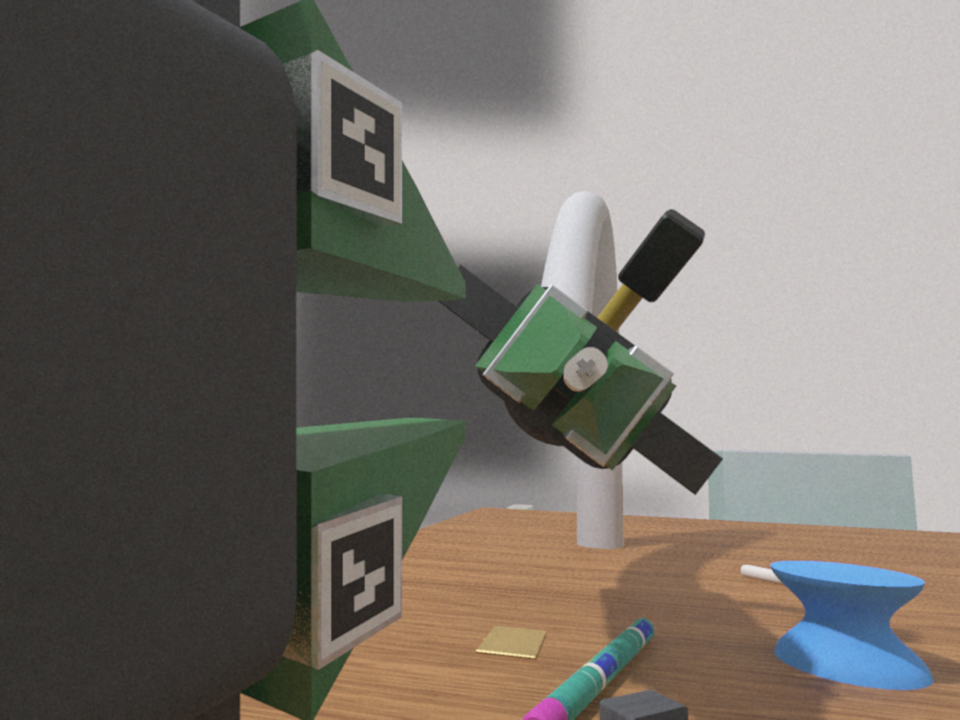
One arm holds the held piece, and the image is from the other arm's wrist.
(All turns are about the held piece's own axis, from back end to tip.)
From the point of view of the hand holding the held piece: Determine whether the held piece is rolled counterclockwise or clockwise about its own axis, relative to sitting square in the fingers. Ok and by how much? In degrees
11.9° counterclockwise
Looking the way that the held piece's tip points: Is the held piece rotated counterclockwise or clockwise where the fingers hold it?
Counterclockwise
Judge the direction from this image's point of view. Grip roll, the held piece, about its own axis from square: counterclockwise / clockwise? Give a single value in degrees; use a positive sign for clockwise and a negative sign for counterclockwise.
11.9
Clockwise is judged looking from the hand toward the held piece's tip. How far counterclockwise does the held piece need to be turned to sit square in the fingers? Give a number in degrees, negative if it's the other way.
-11.9
